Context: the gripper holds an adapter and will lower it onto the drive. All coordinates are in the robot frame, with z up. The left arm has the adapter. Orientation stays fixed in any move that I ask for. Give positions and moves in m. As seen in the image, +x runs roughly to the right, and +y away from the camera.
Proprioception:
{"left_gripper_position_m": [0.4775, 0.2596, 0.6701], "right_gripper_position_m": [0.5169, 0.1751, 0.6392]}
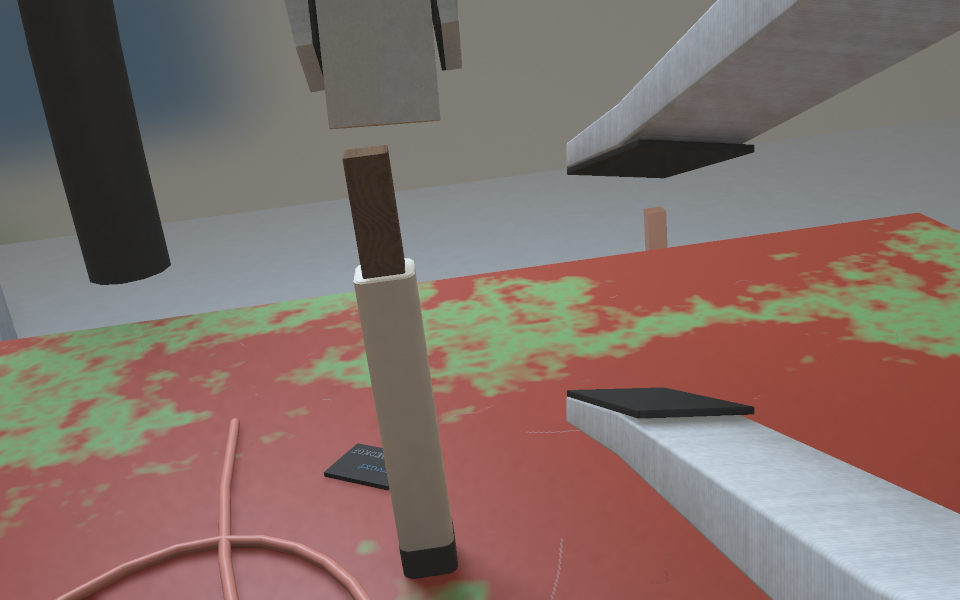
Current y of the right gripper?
0.1751

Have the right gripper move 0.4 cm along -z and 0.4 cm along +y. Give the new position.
[0.5169, 0.1791, 0.6352]
